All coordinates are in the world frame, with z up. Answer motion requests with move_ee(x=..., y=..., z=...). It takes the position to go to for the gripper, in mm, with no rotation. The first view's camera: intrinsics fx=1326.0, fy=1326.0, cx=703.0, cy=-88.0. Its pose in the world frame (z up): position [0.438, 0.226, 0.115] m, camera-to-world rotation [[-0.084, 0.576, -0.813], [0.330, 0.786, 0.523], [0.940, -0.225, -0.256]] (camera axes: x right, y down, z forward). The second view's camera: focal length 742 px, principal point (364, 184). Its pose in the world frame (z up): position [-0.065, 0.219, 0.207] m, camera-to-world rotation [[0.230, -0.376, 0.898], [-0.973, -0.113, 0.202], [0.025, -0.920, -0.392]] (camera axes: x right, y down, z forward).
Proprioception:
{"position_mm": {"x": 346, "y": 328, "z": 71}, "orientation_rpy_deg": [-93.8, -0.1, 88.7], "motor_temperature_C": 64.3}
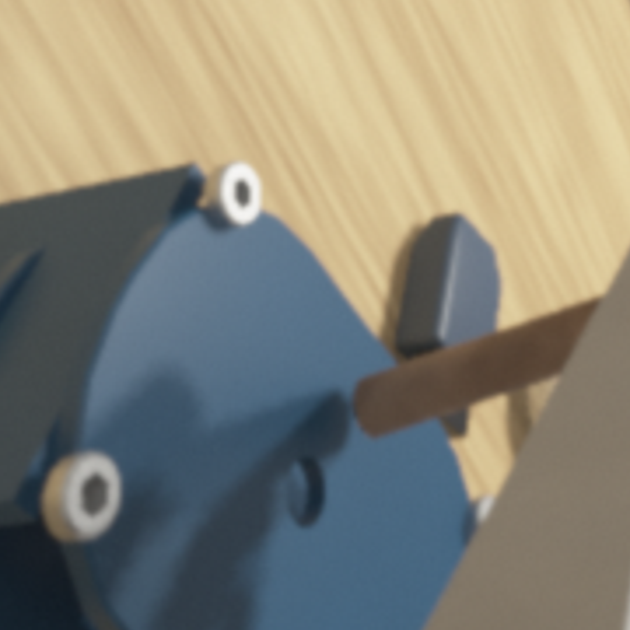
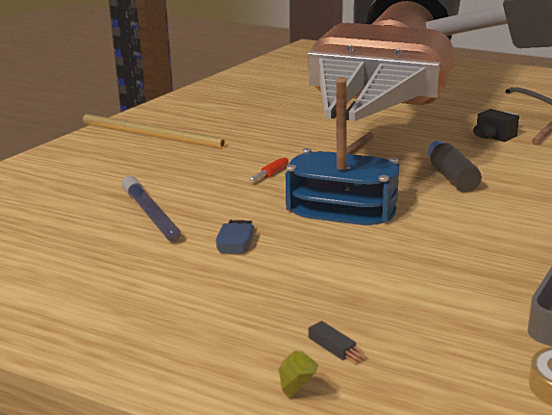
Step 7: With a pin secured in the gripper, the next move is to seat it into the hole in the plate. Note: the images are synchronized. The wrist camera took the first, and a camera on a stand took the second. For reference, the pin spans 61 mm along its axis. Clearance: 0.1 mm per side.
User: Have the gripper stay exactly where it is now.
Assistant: move_ee(x=346, y=328, z=71)
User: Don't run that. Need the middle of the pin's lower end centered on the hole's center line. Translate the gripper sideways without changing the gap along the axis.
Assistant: move_ee(x=356, y=327, z=71)
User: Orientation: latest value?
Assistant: [-93.8, -0.1, 88.7]
